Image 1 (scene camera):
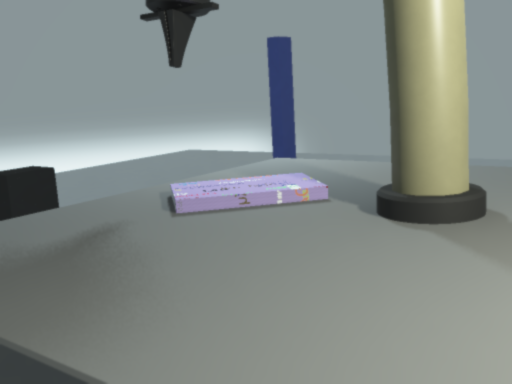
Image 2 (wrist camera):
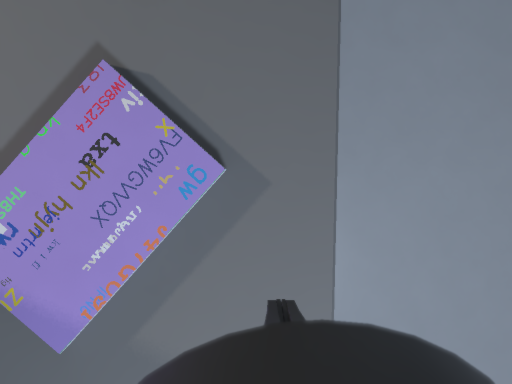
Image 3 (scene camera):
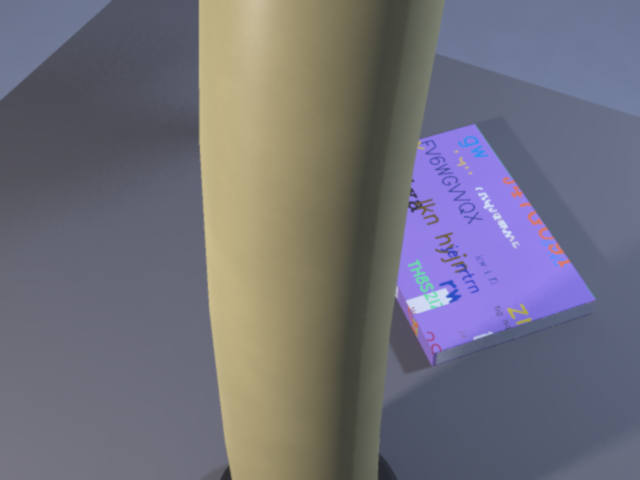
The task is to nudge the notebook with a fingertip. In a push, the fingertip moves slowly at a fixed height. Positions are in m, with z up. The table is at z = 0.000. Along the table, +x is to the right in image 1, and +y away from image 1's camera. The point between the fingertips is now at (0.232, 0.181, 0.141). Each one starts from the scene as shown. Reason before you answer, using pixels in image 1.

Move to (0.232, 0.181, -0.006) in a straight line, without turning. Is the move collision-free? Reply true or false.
Path of the gripper's tip: (175, 67) to (185, 192)
Height above the table: 0.141 m to -0.006 m
After 0.140 m, a finger hits the table at (187, 186).
Answer: false

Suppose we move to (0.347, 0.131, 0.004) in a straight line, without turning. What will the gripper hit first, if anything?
Path of the gripper's tip: (175, 67) to (282, 185)
Height above the table: 0.141 m to 0.004 m
After 0.172 m, a finger hits the notebook at (277, 176).
Answer: The notebook
